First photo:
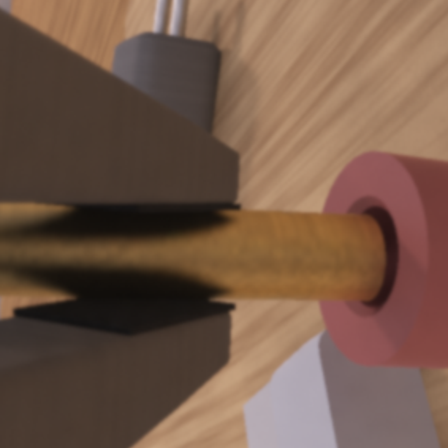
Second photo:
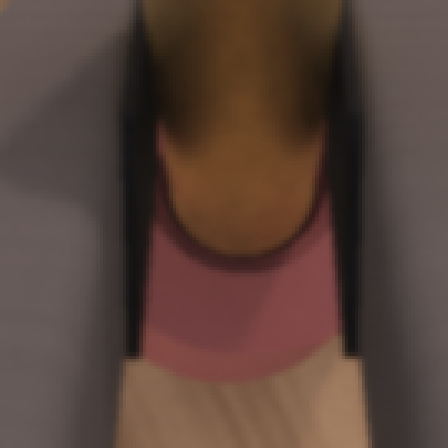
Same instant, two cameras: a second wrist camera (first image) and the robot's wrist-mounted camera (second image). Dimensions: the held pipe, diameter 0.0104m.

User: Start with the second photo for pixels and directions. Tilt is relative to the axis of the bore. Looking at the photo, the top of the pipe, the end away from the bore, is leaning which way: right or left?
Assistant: left
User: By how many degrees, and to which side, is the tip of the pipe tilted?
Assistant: 3° to the right
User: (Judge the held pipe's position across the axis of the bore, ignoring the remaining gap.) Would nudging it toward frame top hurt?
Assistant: No
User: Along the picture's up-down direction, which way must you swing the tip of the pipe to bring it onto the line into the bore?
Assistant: Upward
